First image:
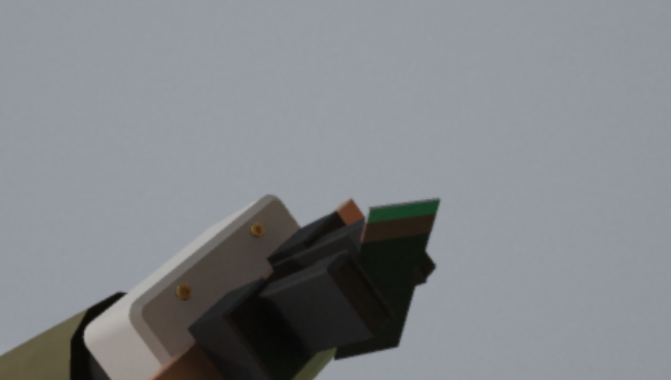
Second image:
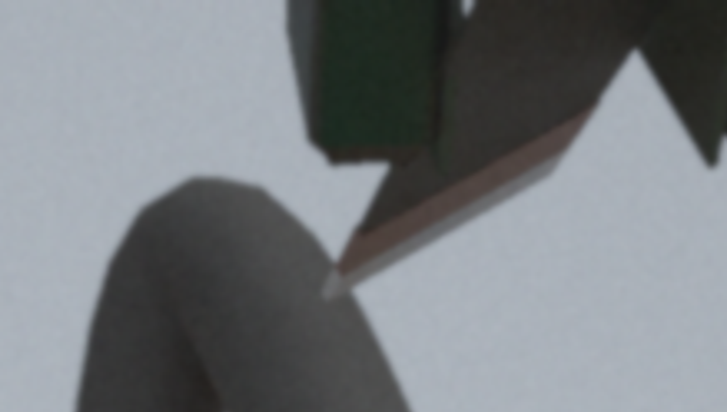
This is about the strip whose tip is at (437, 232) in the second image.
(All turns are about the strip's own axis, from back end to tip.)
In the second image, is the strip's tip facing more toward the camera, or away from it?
away
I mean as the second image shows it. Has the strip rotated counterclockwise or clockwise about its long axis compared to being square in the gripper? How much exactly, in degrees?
counterclockwise, 31 degrees
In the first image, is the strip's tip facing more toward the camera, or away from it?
toward
